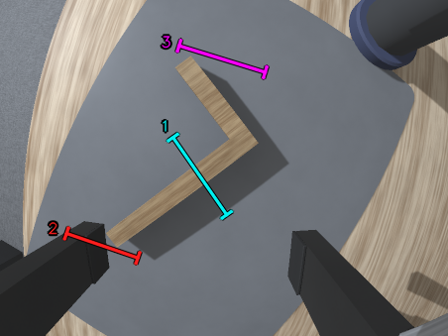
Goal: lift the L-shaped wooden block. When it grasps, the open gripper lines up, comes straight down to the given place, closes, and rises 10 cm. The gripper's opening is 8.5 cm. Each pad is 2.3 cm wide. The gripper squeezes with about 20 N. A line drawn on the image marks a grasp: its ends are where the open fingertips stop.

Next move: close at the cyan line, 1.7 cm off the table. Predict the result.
It's held firmly, and lifts cleanly.
